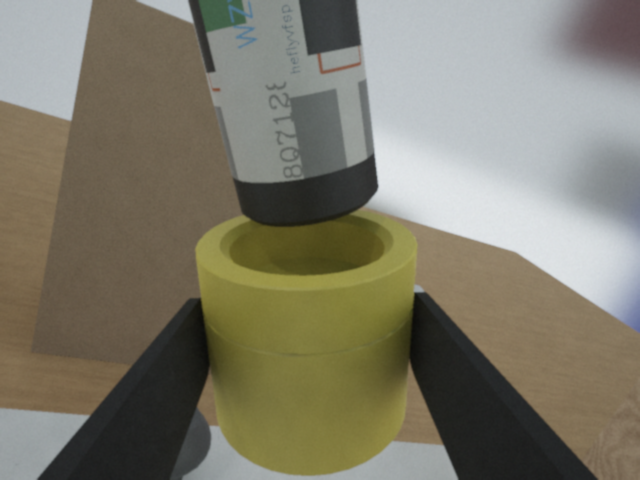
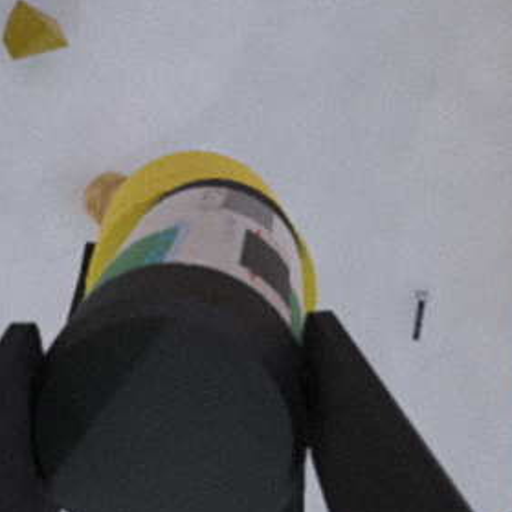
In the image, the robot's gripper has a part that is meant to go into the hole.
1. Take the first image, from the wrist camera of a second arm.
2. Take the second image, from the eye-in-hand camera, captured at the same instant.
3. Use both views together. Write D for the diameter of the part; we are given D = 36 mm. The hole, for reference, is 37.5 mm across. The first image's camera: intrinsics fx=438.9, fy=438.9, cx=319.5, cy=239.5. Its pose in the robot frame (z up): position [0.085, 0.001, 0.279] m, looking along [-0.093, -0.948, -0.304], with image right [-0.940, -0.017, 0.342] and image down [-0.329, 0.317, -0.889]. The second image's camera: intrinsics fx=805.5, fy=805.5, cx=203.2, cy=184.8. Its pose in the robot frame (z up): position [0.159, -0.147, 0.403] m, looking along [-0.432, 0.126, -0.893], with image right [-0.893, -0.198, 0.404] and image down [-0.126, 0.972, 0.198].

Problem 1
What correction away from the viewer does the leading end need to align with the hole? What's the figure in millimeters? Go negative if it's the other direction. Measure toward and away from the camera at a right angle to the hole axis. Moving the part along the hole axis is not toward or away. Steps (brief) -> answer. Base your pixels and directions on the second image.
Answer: The second image: leading end at (216, 257), hole at (202, 297)
The first image: leading end at (310, 202), hole at (306, 237)
Let g be the gap along the axis, d the offset away from the second image's camera, and s the offset to the right in the second image
s ≈ 4.8 mm
In the second image it looks -8.0 mm out along the axis: 0.33 g + 0.94 d - 0.04 s = -8.0
In the first image it looks 9.2 mm out along the axis: 0.93 g - 0.34 d + 0.12 s = 9.2
Solving: g = 5.5 mm, d = -10.2 mm
So: 10.2
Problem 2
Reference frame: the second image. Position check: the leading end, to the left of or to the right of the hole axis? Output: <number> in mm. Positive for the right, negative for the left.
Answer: 4.8
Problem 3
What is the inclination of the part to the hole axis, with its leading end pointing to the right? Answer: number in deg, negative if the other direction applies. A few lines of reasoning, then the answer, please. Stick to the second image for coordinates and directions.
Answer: Leading end at (216, 257)
50 mm back along its center line: (188, 351)
If it were straight, that would be at (237, 349)
The difference has a component of 48.9 px to the left
At about 6.45 px/mm, that's 48.9 / 6.45 = 7.6 mm
Its tail end leans asin(7.6 / 50) = 9° that way, so its leading end points to the right
So: 9
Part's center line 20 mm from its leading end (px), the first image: (296, 125)
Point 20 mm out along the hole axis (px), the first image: (304, 154)
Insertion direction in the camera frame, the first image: [0.02, 0.93, 0.37]
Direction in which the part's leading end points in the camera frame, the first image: [0.16, 0.90, 0.40]
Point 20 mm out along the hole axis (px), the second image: (206, 330)
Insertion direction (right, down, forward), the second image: [-0.05, -0.19, 0.98]
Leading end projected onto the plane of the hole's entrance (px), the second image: (215, 250)
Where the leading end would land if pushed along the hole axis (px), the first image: (311, 222)
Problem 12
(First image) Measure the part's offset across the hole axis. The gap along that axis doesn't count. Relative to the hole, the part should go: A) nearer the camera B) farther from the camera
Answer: A
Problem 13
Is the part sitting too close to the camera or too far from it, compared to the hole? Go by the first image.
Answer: Too far
